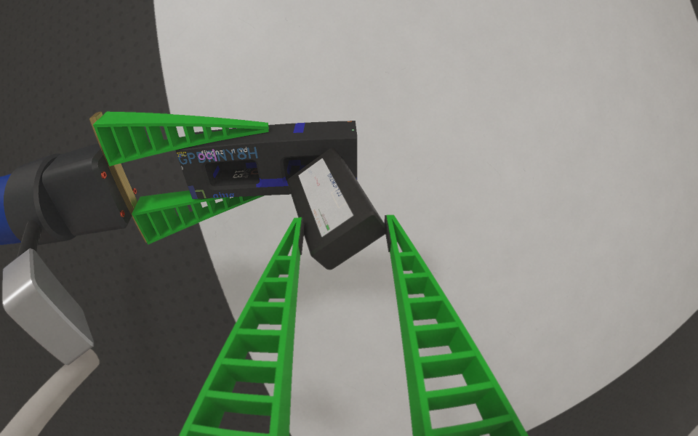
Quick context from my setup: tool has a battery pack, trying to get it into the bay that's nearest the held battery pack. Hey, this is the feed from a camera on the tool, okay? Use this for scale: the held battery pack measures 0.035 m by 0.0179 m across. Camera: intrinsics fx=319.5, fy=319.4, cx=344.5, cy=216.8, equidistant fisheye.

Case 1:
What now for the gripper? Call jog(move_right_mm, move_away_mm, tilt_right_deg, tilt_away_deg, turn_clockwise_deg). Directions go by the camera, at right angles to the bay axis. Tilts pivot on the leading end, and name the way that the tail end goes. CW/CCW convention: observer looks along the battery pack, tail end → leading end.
jog(-2.9, 2.5, -16, 3, 30)

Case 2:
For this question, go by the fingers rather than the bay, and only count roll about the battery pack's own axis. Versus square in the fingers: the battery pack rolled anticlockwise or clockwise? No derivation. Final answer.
Anticlockwise

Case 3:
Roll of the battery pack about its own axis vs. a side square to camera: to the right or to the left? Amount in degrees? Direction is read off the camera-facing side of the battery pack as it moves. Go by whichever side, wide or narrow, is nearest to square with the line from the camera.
Left, 13 degrees

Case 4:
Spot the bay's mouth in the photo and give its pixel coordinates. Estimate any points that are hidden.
[312, 170]

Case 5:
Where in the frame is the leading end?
[316, 172]

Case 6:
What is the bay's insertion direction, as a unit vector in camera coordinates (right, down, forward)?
[-0.02, -0.65, 0.76]

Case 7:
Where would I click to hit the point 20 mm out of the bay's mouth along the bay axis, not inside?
[310, 189]

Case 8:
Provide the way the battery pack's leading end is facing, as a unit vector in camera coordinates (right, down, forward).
[-0.30, -0.61, 0.73]

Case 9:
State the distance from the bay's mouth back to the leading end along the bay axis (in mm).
5 mm

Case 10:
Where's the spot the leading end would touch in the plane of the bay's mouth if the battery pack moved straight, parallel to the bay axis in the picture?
[317, 167]

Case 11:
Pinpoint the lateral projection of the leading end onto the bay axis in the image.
[311, 175]
